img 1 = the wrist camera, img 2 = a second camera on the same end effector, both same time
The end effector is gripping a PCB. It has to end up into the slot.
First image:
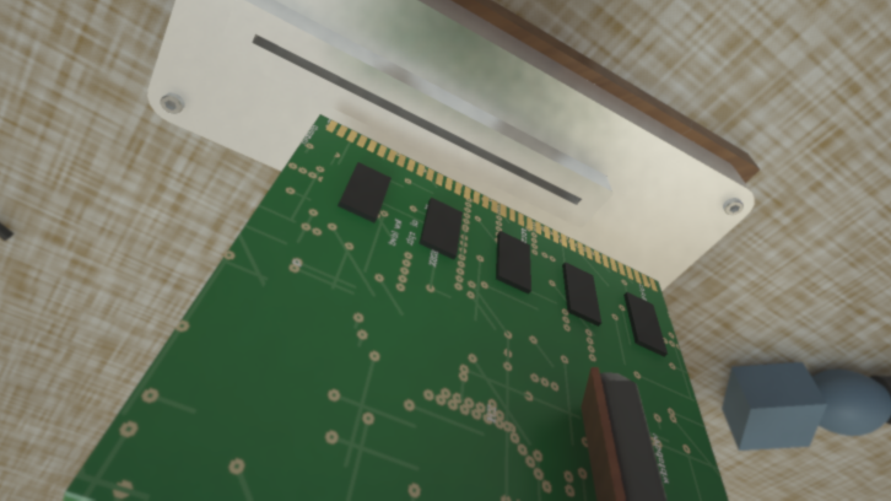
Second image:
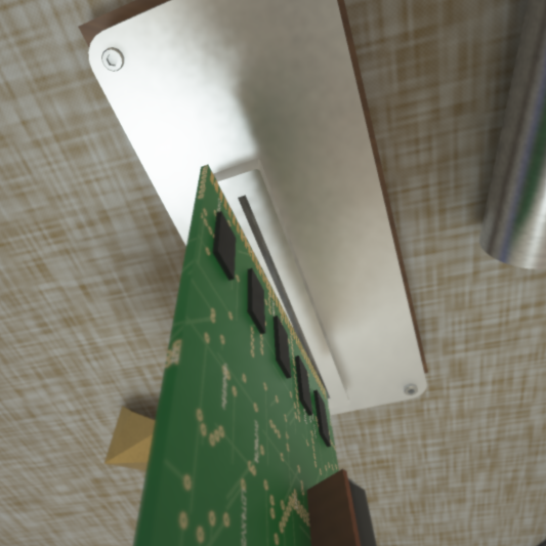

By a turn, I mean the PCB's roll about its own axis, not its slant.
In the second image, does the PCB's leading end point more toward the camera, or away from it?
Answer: away
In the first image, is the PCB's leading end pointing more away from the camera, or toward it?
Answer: away
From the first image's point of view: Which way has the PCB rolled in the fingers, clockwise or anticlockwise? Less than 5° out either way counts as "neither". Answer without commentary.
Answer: clockwise
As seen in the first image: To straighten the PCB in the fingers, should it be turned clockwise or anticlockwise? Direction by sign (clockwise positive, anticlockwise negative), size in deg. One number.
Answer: -27.3
